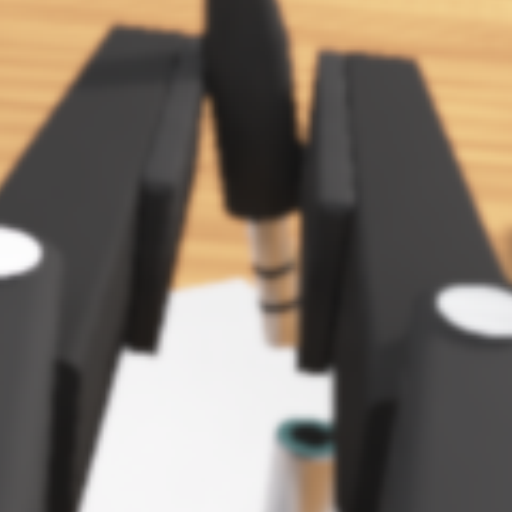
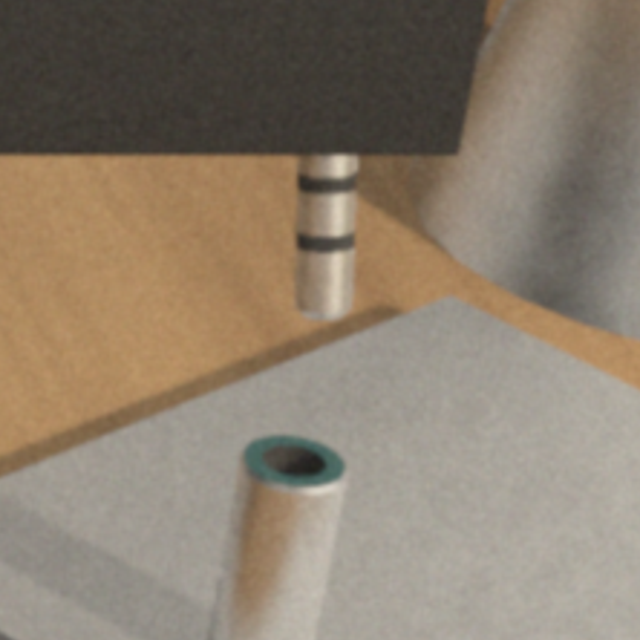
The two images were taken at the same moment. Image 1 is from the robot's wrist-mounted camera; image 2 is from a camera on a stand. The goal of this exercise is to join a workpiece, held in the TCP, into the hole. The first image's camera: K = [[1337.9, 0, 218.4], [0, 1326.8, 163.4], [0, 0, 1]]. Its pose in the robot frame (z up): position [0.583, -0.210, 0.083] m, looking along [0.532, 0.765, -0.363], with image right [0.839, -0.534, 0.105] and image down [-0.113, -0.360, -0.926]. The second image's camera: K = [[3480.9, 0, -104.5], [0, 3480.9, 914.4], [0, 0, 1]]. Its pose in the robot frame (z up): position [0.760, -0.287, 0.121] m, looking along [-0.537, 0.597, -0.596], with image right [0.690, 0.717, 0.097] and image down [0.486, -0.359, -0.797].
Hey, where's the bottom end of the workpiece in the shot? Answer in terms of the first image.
[283, 343]
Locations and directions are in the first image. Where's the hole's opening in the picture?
[310, 435]
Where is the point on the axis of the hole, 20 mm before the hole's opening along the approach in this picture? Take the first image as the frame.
[341, 231]
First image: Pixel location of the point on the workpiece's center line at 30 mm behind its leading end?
[242, 21]
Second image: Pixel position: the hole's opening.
[294, 461]
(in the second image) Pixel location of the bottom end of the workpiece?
[322, 314]
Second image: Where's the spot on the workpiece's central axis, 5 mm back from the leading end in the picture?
[325, 232]
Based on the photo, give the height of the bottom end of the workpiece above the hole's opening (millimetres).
8.2 mm
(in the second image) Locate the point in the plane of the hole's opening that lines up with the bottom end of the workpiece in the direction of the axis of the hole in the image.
[300, 433]
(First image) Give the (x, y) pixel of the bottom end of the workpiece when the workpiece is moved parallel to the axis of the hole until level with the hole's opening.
[271, 423]
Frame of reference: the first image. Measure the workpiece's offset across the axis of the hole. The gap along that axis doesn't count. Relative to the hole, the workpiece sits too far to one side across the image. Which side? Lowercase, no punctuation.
left
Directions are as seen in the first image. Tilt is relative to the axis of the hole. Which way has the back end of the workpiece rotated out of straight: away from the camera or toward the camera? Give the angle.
Toward the camera, 6°
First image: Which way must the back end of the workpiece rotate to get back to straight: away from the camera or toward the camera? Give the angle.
Away from the camera, 6°
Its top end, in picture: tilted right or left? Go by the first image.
left
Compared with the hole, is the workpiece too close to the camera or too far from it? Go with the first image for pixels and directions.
Too far
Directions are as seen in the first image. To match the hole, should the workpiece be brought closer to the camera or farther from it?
Closer
